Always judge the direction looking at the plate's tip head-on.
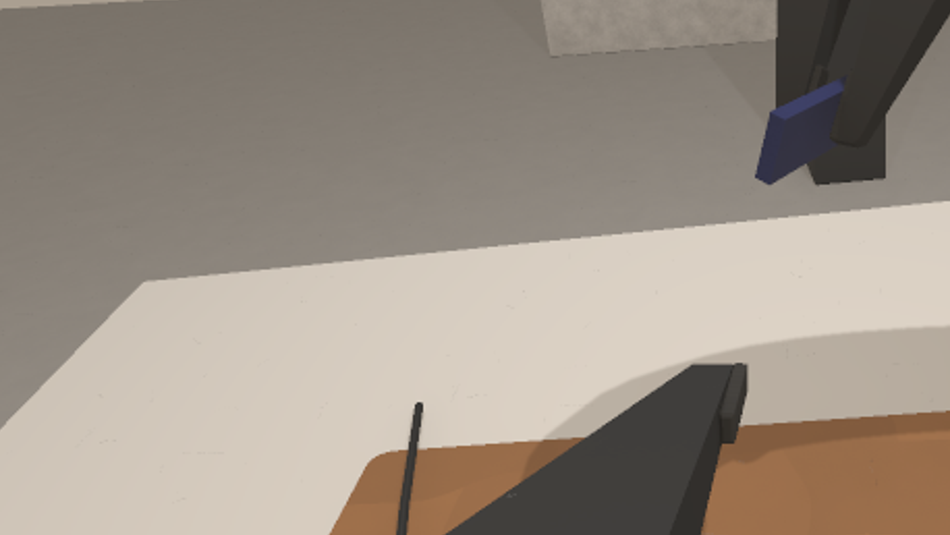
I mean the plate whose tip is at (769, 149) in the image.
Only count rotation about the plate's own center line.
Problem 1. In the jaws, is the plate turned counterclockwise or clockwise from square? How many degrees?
16° clockwise
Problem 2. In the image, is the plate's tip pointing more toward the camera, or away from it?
Toward
